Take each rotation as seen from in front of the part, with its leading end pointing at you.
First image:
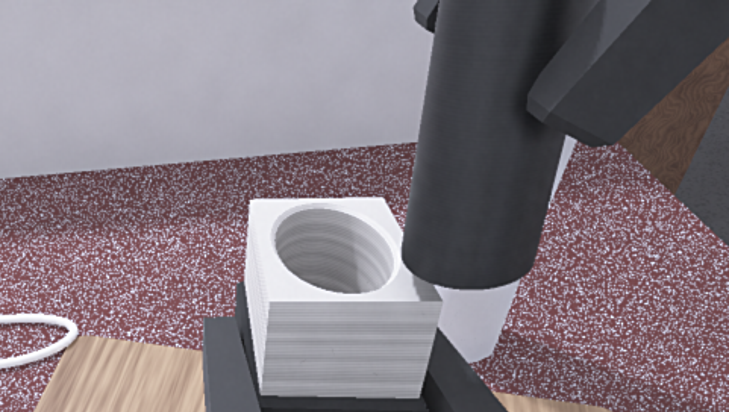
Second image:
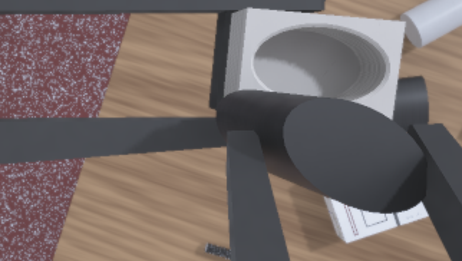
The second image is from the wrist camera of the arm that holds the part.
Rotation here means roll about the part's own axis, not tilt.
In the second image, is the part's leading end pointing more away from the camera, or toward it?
away
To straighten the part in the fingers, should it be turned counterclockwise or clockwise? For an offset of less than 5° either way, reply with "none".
clockwise
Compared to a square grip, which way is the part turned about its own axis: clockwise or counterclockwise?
counterclockwise
